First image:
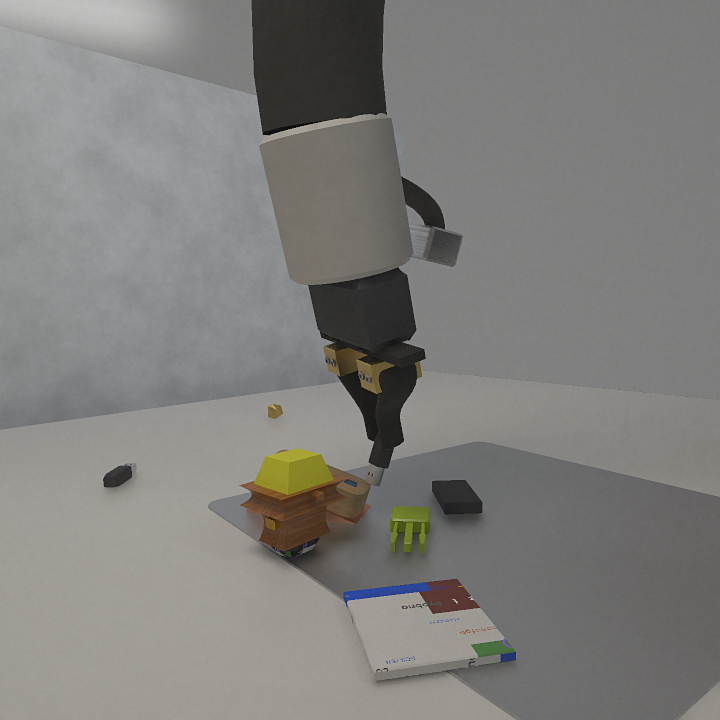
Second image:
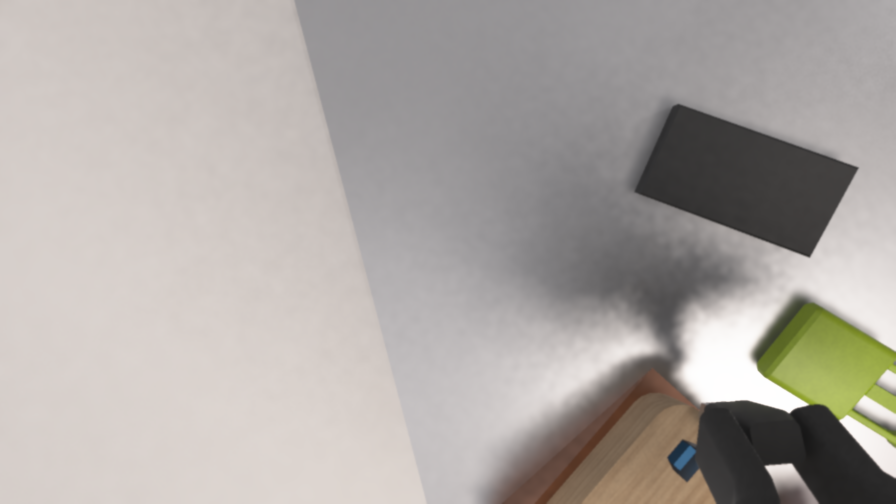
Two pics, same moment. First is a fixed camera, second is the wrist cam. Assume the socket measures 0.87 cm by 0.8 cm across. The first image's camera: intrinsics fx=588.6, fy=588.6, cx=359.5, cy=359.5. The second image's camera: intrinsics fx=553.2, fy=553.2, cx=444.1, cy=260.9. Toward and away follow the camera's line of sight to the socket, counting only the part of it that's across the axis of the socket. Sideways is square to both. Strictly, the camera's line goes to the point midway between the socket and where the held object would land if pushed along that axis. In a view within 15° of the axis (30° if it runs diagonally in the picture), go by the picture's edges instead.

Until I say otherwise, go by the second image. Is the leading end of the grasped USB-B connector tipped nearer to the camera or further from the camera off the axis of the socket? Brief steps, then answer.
If it were straight, the grasped USB-B connector would be seen about 30° from end-on
It's seen about 17° from end-on
Its back end leans 30 - 17 = 13° nearer to the camera, so its leading end points further from the camera
Final answer: Further
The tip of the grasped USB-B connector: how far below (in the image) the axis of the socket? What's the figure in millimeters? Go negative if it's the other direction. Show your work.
Leading end at (715, 416), socket at (686, 458)
Gap along the axis ≈ 3.1 mm
Pushed straight in, it lands at (709, 413)
Its miss has a component of 50.6 px toward the top of the picture
Scale that way ≈ 3.97 px/mm
Offset = 50.6 / 3.97 = 12.7 mm
Final answer: -12.7
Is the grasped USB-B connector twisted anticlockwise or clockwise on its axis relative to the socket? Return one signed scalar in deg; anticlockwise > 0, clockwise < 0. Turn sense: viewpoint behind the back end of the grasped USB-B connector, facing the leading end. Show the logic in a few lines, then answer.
Across its leading end, its midline runs from (712, 401) to (718, 431)
Matched to the socket, that would run from (703, 406) to (727, 427)
So it's rolled about 41° clockwise
Final answer: -41
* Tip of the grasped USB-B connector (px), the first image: (372, 484)
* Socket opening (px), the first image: (351, 482)
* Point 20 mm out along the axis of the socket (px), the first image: (360, 453)
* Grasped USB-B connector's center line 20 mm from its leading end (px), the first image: (381, 453)
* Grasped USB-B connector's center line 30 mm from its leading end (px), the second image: (762, 436)
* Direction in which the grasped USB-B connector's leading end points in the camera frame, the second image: [0.17, 0.15, 0.97]
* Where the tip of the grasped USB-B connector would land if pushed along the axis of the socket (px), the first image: (371, 488)
